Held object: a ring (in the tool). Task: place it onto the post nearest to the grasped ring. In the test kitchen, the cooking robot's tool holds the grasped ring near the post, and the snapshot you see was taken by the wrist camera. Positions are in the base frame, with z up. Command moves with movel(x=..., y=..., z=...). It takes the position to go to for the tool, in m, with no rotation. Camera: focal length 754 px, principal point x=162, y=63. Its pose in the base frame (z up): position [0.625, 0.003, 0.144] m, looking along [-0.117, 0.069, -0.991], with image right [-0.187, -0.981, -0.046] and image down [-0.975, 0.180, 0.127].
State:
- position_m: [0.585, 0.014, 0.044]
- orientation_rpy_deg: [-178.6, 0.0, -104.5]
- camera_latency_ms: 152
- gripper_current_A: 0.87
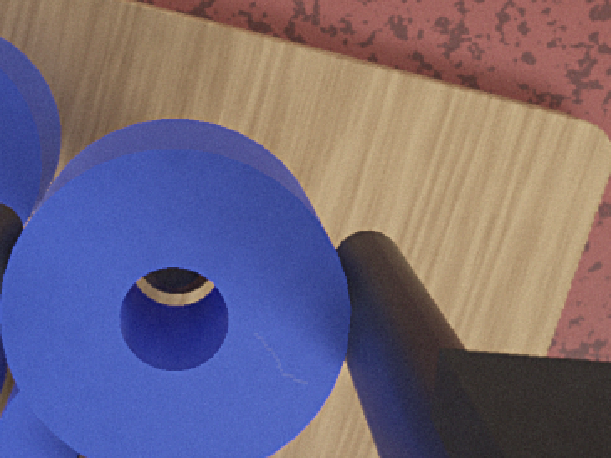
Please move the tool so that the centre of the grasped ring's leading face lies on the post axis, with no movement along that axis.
movel(x=0.585, y=0.014, z=0.044)
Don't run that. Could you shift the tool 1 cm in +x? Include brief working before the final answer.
Now at [0.585, 0.014, 0.044]
Move by [0.010, 0.000, 0.000]
x: 0.585 + 0.010 = 0.595
y: 0.014 + 0.000 = 0.014
z: 0.044 + 0.000 = 0.044
=> movel(x=0.595, y=0.014, z=0.044)
